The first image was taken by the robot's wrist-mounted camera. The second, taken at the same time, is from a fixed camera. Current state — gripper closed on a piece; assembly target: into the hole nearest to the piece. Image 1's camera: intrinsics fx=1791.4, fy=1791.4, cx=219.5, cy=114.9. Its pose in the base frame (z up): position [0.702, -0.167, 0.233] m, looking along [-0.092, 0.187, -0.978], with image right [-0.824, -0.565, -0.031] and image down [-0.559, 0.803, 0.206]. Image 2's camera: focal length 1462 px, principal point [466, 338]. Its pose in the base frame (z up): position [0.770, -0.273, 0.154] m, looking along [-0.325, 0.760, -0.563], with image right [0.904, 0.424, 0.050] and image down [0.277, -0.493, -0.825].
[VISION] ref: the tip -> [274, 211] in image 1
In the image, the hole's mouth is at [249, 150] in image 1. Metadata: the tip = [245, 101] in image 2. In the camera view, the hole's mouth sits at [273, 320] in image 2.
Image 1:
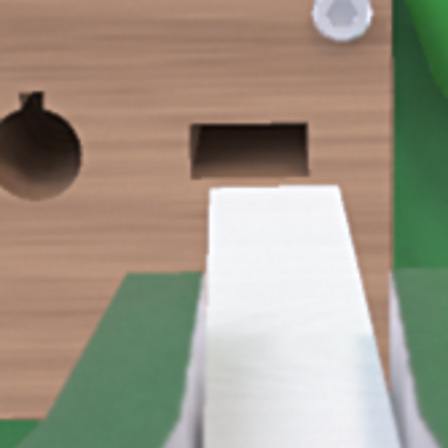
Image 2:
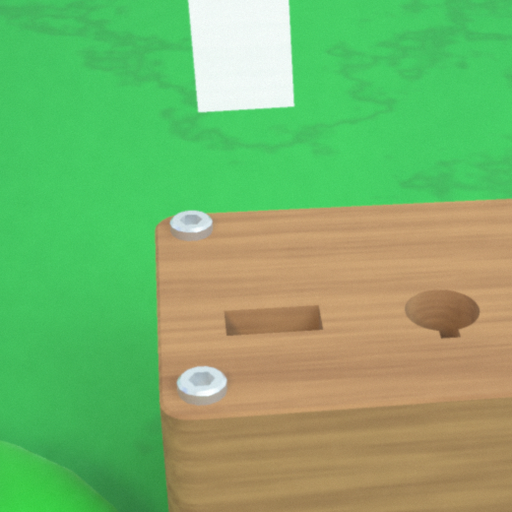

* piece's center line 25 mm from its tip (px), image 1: [283, 300]
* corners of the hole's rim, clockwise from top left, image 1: [188, 124], [309, 122], [309, 177], [190, 179]
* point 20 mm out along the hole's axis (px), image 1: [246, 195]
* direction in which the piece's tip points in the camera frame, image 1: [0.00, -0.22, 0.97]
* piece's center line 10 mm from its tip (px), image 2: [239, 24]
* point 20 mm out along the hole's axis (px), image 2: [269, 193]
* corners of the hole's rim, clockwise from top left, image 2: [224, 310], [318, 305], [323, 329], [226, 335]
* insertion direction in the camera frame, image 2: [-0.05, 0.82, 0.56]
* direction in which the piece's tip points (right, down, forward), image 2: [-0.02, 0.83, 0.55]
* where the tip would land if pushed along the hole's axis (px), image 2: [253, 330]
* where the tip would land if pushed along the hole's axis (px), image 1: [274, 131]
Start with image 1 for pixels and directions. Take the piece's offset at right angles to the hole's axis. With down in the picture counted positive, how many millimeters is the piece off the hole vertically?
-2.3 mm
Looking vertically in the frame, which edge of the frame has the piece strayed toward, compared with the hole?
The top edge
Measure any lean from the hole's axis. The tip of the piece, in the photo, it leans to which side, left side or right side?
left
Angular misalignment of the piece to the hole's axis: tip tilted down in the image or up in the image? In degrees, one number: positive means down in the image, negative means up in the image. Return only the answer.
-1
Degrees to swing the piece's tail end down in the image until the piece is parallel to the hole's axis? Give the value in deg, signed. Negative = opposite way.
-1
